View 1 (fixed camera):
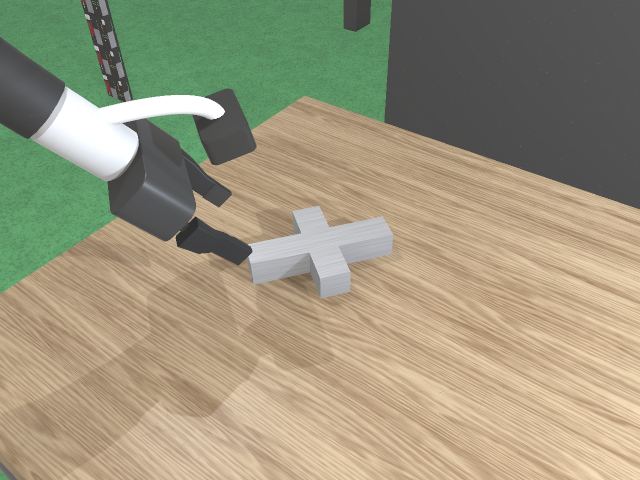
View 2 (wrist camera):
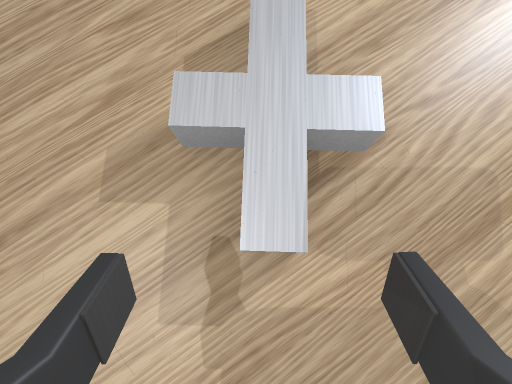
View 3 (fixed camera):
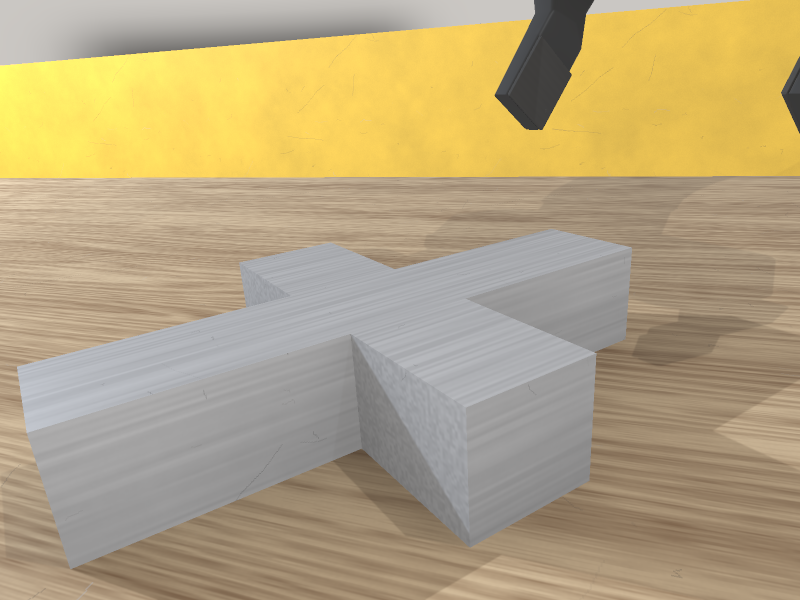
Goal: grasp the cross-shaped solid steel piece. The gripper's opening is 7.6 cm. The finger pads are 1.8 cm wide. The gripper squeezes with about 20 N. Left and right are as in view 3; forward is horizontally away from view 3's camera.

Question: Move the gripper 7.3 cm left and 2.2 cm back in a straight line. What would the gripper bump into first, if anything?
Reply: Nothing
